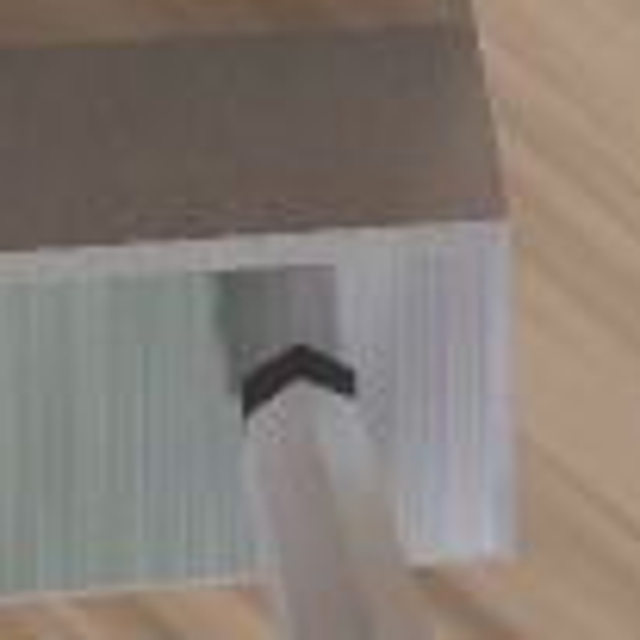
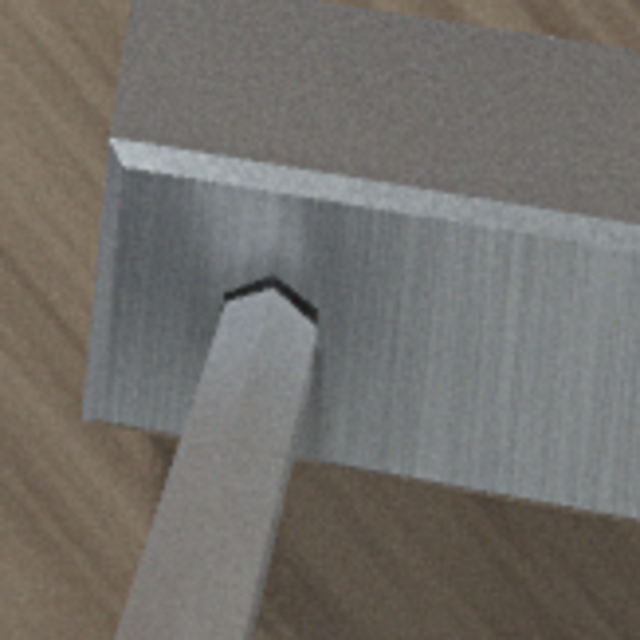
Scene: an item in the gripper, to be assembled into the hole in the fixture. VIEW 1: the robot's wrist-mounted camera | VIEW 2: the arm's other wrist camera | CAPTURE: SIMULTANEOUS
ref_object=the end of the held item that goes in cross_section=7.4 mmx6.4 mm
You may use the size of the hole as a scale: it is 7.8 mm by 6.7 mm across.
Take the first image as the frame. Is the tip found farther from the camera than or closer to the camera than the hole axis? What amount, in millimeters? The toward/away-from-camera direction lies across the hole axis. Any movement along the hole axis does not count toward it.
farther, 1 mm
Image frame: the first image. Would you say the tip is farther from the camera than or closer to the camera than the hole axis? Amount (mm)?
farther, 1 mm
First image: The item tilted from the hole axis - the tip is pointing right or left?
left
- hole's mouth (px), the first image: [298, 407]
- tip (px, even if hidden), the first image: [298, 437]
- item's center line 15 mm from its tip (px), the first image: [346, 607]
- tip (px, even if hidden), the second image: [269, 337]
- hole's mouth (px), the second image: [268, 328]
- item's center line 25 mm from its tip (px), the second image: [198, 593]
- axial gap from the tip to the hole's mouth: 2 mm
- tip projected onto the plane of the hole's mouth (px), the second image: [269, 320]
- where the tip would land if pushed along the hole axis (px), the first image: [298, 417]
